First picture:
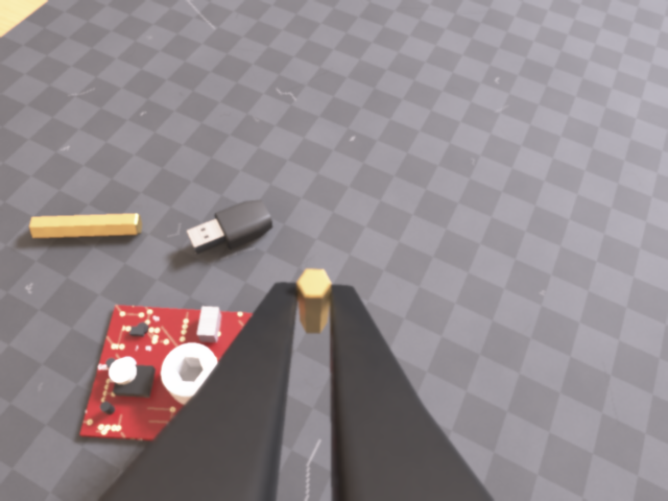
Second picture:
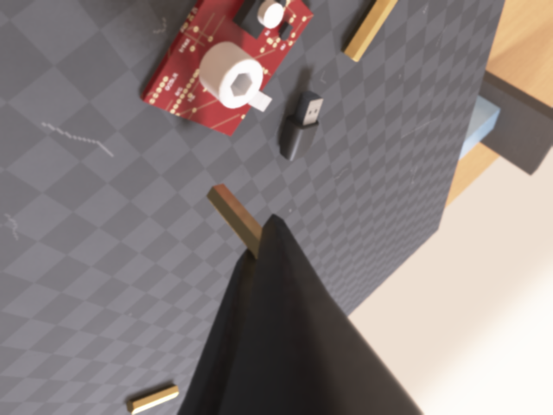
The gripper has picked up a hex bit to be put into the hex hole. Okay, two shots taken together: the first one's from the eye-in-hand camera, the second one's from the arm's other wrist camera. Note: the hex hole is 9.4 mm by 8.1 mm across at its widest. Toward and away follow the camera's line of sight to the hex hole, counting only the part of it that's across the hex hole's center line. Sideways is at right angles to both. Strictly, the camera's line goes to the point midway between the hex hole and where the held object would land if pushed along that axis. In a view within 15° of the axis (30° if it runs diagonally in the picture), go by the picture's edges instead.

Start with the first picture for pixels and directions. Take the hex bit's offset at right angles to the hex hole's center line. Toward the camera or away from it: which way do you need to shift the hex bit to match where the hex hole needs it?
Toward
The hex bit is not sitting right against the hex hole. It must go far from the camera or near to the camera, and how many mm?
Near to the camera, by 3 mm.
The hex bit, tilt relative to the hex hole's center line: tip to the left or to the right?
Right
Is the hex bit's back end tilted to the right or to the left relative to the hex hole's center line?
Left
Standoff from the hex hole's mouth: 3 mm
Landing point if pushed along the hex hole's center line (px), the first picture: (313, 326)
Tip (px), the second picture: (216, 192)
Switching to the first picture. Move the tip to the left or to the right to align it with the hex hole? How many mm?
Left, 42 mm
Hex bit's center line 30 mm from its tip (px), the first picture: (313, 293)
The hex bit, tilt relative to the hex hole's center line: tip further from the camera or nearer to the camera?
Further
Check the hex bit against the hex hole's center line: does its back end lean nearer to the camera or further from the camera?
Nearer
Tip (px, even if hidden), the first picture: (313, 322)
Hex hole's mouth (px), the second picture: (242, 84)
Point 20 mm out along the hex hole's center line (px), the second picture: (282, 118)
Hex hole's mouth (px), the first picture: (188, 369)
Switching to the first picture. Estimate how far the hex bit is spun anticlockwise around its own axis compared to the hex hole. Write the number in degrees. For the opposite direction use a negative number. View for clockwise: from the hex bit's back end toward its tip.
1
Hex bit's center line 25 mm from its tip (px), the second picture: (252, 235)
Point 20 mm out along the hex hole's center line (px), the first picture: (175, 348)
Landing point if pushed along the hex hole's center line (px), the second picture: (210, 186)
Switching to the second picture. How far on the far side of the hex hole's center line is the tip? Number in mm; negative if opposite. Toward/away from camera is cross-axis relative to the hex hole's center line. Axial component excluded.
26
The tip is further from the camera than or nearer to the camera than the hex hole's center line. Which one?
Further
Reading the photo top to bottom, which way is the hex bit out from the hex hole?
Toward the bottom
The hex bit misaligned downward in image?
Yes
